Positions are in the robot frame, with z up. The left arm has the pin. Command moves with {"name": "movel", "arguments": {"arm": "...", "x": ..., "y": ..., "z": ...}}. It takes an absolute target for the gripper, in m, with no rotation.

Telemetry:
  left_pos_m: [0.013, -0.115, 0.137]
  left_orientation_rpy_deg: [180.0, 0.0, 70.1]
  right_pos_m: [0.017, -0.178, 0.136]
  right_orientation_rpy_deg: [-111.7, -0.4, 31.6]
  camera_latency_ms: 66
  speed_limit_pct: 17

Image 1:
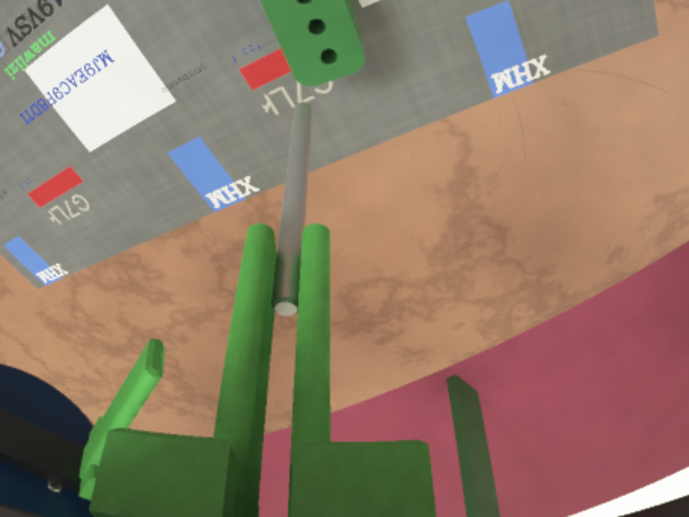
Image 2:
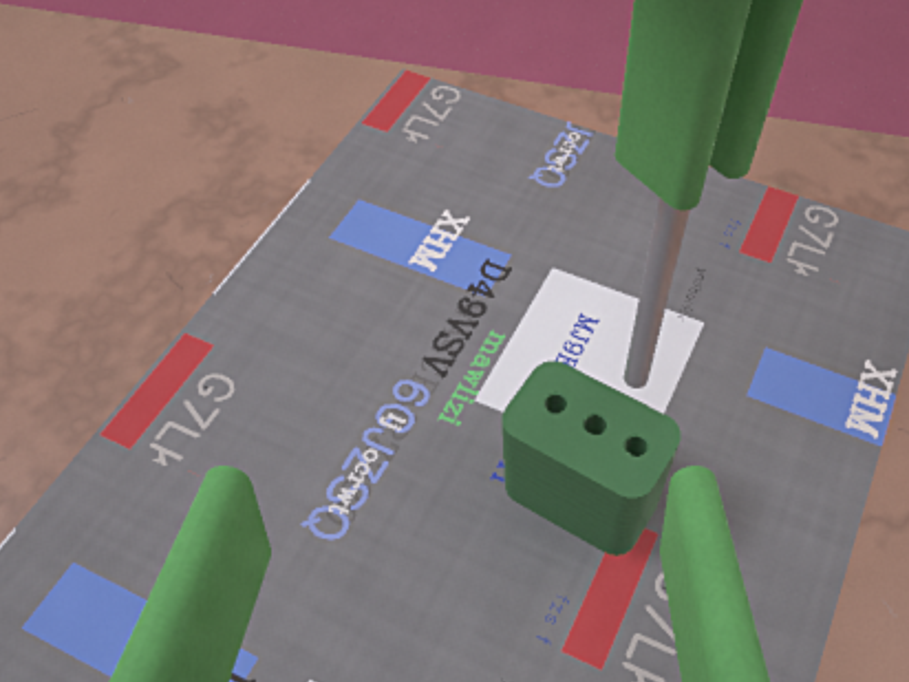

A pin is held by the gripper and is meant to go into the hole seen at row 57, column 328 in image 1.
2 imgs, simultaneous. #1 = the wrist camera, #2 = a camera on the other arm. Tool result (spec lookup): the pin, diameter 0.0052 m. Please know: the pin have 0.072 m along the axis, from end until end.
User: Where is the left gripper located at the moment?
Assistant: [0.013, -0.115, 0.137]

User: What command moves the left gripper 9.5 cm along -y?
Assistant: {"name": "movel", "arguments": {"arm": "left", "x": 0.013, "y": -0.210, "z": 0.137}}
